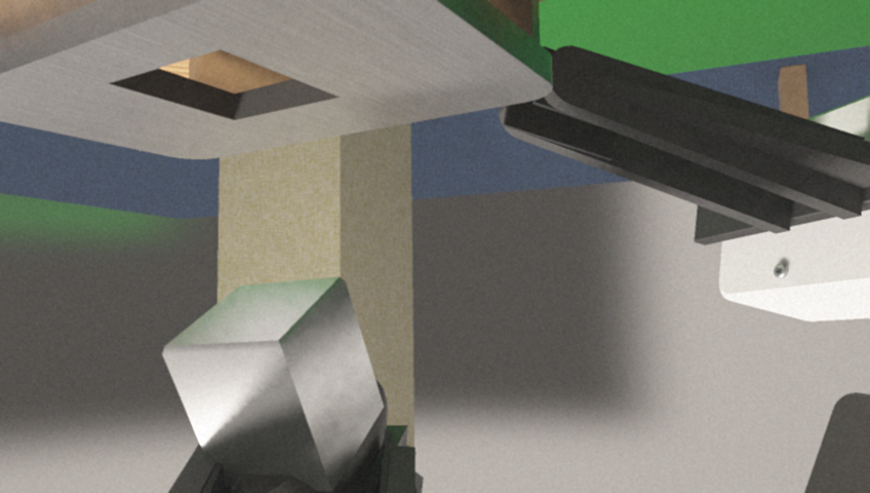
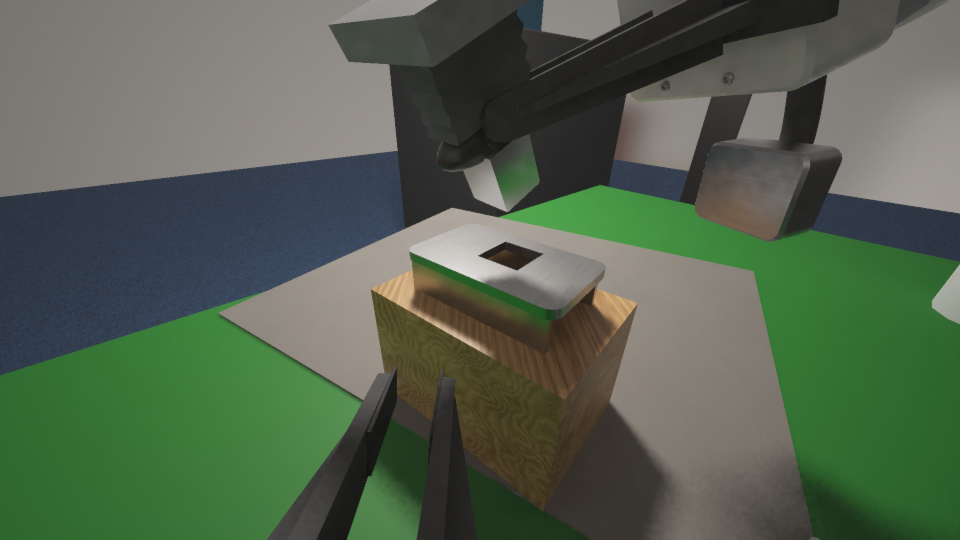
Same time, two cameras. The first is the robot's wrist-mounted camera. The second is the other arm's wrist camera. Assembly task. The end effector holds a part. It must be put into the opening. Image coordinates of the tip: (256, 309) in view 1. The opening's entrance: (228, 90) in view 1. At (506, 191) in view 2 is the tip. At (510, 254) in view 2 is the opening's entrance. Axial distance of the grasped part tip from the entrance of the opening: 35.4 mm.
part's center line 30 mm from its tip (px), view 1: (309, 455)
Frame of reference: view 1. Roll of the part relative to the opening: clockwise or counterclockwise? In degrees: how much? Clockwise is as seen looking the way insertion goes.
clockwise, 10 degrees
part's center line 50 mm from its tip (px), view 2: (472, 82)
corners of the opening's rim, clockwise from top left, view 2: (477, 255), (505, 241), (543, 253), (517, 270)
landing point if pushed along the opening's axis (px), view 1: (258, 101)
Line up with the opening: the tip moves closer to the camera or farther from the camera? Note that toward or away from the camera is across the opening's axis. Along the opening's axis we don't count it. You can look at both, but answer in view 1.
closer
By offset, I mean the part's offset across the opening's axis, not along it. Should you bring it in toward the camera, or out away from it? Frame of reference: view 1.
In toward the camera
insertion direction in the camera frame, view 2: [-0.01, 0.87, 0.48]
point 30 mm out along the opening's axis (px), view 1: (226, 276)
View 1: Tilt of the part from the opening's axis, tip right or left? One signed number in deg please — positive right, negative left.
-19
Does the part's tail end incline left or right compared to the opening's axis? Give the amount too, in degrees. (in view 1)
right, 19 degrees
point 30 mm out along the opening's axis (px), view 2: (514, 199)
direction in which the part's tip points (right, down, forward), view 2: [0.31, 0.61, 0.73]
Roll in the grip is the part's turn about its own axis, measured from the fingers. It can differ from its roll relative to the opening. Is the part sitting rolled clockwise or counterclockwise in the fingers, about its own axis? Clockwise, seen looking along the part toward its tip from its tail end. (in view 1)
counterclockwise
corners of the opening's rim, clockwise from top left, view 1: (107, 83), (220, 49), (340, 97), (234, 120)
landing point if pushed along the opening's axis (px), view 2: (503, 258)
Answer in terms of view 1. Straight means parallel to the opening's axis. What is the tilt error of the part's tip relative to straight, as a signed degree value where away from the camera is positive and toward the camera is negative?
-21°
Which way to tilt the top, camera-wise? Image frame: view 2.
Away from the camera.
